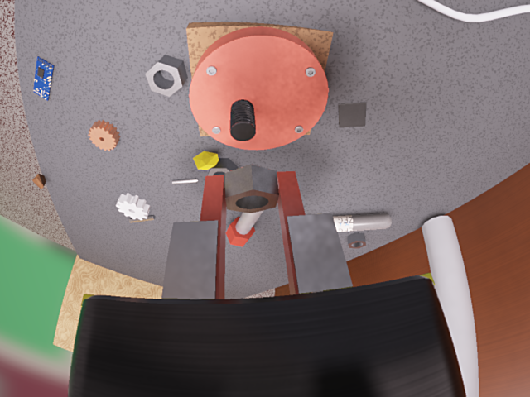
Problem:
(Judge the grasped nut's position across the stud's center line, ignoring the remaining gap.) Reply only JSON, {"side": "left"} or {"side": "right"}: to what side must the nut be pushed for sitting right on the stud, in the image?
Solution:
{"side": "left"}
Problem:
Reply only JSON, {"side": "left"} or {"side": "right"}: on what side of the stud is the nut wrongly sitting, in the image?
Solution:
{"side": "right"}
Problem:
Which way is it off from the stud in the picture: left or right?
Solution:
Right
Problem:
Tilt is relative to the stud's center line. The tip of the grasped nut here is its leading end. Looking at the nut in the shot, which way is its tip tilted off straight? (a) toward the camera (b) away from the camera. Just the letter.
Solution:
a
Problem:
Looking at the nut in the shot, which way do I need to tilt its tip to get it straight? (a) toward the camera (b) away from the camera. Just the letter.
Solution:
b
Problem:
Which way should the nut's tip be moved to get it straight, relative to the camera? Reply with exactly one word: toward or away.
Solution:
away
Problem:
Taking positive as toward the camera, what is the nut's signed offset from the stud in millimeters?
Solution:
-4.2 mm
